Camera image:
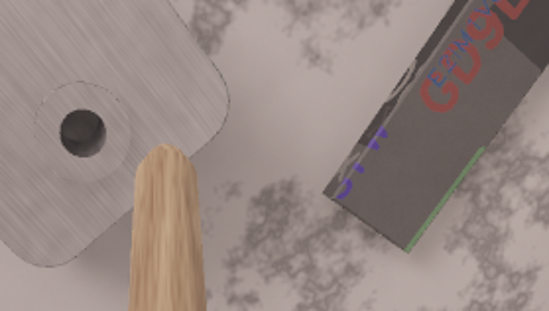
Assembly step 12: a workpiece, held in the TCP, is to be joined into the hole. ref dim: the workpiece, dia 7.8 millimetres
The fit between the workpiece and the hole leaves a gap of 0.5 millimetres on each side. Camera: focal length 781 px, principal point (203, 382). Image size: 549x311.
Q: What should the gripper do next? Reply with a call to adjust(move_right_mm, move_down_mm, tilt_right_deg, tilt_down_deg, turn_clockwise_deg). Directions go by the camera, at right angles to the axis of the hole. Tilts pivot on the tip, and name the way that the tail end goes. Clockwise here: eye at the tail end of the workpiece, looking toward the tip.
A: adjust(-8.0, 2.9, 8, -17, 0)
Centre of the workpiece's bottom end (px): (166, 162)
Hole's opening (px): (83, 133)
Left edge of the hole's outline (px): (59, 134)
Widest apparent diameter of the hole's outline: 49 px
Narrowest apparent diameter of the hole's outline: 46 px
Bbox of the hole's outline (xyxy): [59, 109, 106, 157]
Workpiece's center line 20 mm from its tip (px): (166, 247)
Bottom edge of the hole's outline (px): (84, 157)
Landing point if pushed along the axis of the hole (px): (125, 116)
